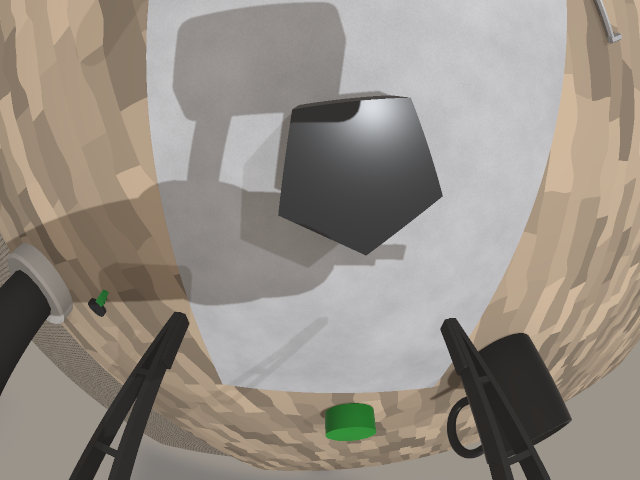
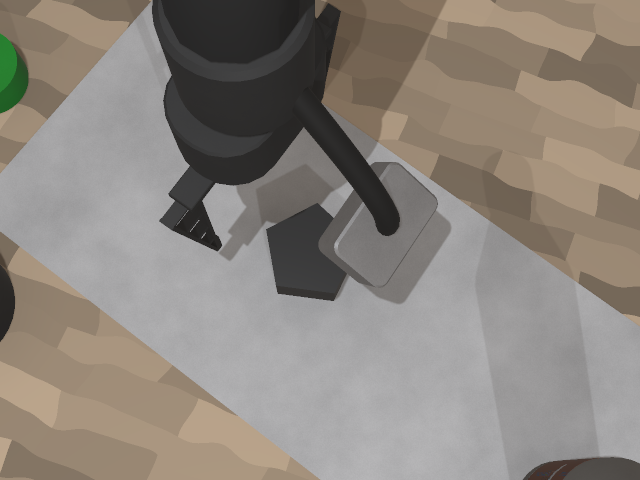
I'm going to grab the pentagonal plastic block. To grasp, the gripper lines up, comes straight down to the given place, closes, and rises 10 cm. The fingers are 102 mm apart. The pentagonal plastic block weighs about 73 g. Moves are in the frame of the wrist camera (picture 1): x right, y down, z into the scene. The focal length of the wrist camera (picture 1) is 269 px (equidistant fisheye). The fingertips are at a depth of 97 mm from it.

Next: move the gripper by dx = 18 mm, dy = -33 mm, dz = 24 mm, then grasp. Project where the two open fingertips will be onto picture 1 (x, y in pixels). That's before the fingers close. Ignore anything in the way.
[242, 235] and [455, 240]

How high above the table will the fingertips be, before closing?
18 mm

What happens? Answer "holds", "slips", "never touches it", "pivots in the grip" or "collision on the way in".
slips

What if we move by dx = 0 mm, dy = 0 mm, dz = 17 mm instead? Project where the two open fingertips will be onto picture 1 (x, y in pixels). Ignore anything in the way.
[204, 308] and [426, 313]

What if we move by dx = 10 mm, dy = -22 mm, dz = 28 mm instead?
[229, 260] and [437, 264]

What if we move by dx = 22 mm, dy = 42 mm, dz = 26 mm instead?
[259, 382] and [449, 376]

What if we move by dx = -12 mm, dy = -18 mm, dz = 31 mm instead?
[193, 265] and [395, 271]
